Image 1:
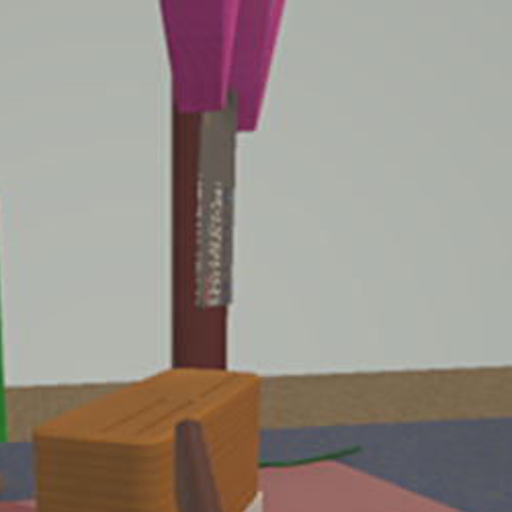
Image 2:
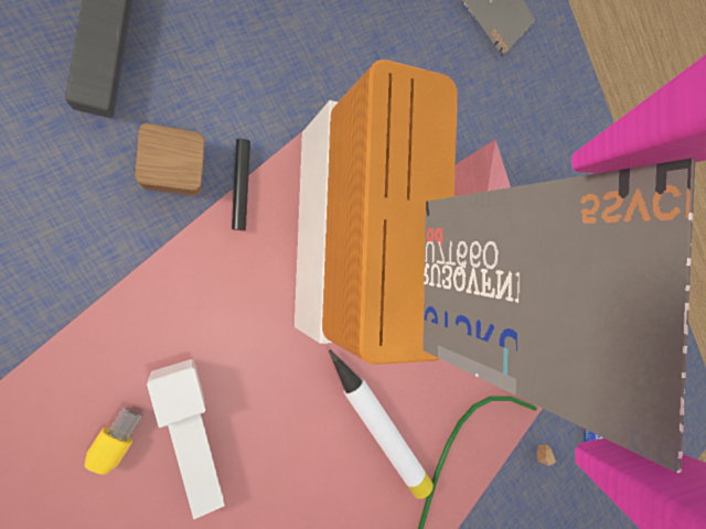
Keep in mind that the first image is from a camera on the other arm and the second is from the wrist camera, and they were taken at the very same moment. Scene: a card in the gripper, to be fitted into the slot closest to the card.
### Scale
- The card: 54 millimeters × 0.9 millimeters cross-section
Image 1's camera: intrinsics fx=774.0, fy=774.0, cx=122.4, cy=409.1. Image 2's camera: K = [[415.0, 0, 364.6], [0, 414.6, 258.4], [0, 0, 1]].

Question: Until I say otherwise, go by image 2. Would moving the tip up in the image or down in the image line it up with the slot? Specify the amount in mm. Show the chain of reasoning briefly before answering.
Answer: Tip at (425, 276), slot at (383, 282)
Gap along the axis ≈ 32.2 mm
Pushed straight in, it lands at (386, 273)
Its miss has a component of 8.9 px up in the image
Scale that way ≈ 2.32 px/mm
Offset = 8.9 / 2.32 = 3.8 mm
So: Down, 3.8 mm
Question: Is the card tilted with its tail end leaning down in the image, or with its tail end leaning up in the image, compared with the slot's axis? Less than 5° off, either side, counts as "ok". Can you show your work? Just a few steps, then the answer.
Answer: Tip at (425, 276)
50 mm back along its center line: (528, 292)
If it were straight, that would be at (529, 282)
The difference has a component of 10.1 px down in the image
At about 4.0 px/mm, that's 10.1 / 4.0 = 2.5 mm
Its tail end leans asin(2.5 / 50) = 3° that way, so its tip points up in the image
So: ok
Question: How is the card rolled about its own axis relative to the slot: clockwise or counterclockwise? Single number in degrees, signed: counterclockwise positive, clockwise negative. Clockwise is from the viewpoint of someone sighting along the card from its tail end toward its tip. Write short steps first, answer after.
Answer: Across its tip, its midline runs from (423, 346) to (426, 205)
Matched to the slot, that would run from (420, 346) to (429, 205)
So it's rolled about 3° counterclockwise
So: +3
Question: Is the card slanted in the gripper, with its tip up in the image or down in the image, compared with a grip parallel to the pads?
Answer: Up
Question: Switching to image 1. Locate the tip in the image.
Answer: (215, 305)
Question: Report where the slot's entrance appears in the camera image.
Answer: (220, 384)
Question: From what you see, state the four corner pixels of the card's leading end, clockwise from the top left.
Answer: (197, 307), (229, 304), (231, 304), (199, 307)
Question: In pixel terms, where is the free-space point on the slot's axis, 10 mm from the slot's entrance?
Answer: (221, 360)
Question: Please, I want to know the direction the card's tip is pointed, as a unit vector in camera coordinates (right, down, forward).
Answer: [0.00, 0.99, 0.16]
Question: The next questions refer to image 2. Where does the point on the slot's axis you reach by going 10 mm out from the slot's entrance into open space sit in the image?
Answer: (393, 283)
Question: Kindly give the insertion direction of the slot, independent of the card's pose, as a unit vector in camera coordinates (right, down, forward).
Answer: [-0.39, 0.01, 0.92]
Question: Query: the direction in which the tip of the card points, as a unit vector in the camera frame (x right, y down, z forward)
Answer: [-0.38, -0.04, 0.92]
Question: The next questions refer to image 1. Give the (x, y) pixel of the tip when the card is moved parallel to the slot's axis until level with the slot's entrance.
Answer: (214, 385)
